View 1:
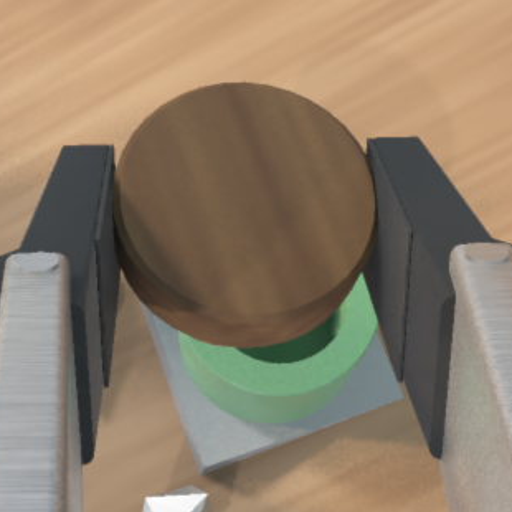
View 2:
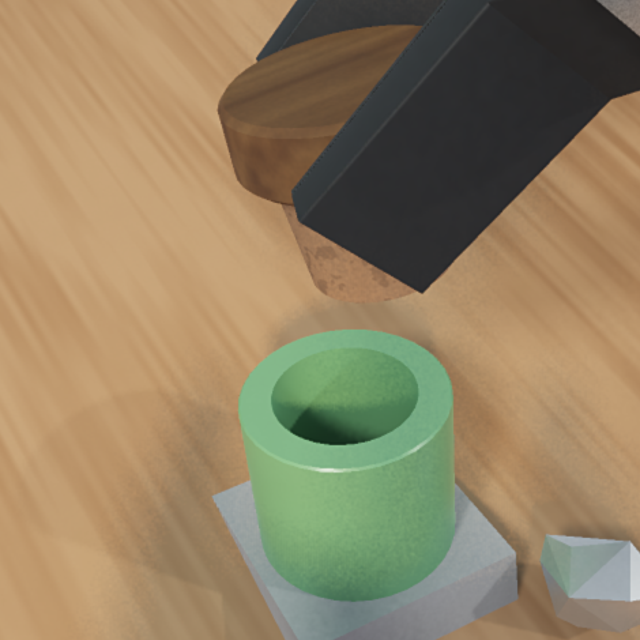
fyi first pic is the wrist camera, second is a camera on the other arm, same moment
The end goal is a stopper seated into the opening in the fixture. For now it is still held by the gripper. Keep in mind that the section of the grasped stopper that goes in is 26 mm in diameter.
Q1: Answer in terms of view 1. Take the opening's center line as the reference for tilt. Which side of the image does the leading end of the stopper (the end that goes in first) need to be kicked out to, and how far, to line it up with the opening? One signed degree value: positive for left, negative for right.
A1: -5°
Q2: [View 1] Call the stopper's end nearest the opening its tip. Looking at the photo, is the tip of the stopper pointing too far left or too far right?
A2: It's pointing too far left.
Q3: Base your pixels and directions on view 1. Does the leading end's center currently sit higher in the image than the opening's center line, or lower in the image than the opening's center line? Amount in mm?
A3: 6.8 mm lower
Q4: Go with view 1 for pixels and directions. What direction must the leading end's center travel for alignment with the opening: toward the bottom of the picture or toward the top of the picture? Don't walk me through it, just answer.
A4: up
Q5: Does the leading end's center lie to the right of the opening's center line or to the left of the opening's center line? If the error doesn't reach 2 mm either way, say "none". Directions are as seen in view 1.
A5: left
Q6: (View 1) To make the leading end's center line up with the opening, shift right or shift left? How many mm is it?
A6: 11.1 mm right
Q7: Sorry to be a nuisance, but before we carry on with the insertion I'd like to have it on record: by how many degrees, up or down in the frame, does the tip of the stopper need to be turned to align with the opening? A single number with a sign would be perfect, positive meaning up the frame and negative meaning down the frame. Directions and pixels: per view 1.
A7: +6°
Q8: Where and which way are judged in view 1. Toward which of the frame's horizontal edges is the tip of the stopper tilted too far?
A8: Toward the bottom edge
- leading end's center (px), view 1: (224, 280)
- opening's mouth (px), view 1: (278, 294)
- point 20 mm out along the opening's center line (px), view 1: (286, 264)
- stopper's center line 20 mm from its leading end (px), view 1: (238, 227)
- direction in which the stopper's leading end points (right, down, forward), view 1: [-0.04, 0.41, 0.91]
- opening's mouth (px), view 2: (344, 393)
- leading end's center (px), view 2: (382, 262)
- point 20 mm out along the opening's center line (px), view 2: (335, 304)
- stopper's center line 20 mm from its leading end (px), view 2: (358, 144)
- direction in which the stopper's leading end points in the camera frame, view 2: [0.21, 0.81, 0.55]
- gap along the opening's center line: 34.8 mm
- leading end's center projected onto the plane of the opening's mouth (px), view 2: (393, 428)
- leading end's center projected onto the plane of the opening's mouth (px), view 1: (220, 329)
